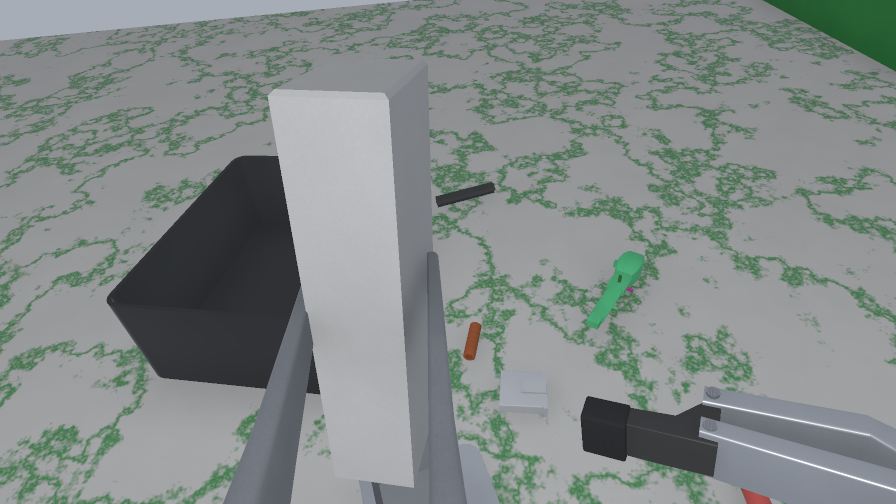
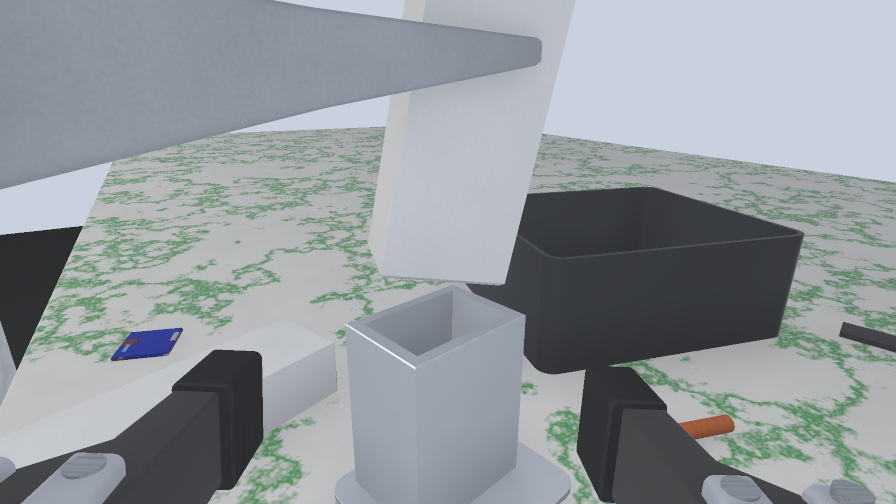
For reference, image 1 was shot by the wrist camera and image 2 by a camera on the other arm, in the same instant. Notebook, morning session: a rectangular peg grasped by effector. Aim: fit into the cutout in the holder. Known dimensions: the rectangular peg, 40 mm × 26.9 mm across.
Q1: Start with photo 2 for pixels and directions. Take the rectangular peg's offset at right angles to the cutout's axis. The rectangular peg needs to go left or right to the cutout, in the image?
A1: Right
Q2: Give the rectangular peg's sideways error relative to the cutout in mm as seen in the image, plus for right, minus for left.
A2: -1 mm
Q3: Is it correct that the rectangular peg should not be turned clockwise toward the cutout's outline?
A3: Yes
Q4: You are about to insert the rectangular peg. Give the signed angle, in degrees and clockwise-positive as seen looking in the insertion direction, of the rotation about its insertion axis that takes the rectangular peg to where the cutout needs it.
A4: -27°
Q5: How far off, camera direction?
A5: 2 mm too far from the camera.
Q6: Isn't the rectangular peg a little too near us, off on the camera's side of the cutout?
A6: No
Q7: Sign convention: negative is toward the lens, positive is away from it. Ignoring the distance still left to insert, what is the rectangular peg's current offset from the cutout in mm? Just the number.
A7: 2
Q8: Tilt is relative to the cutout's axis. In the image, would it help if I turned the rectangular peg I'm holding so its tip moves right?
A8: Yes
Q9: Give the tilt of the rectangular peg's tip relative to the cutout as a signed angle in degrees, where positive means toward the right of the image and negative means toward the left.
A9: -11°
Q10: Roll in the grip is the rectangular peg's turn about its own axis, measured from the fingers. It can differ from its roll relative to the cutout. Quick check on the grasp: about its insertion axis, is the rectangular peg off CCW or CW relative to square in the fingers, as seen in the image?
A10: CW
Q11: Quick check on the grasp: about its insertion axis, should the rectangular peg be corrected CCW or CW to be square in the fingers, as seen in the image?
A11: CCW
